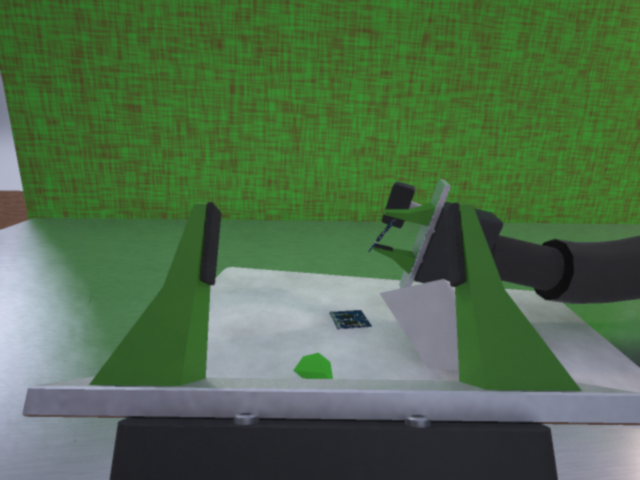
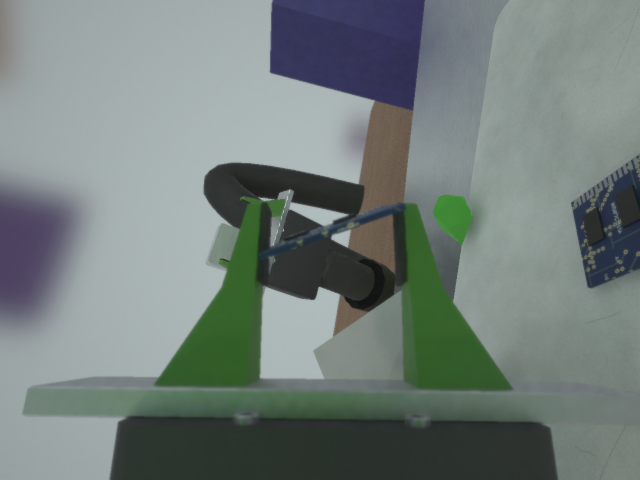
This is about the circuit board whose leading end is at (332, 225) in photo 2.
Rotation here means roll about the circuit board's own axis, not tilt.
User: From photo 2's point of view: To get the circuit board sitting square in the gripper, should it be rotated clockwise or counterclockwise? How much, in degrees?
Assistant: 19° clockwise
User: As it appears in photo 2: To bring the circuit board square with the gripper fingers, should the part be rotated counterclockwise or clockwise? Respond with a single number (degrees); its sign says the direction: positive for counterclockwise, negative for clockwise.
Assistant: -19
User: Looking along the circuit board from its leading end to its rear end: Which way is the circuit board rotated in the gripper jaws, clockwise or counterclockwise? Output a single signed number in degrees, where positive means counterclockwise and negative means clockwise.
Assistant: -19
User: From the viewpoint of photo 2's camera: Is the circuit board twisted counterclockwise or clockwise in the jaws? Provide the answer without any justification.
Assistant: counterclockwise
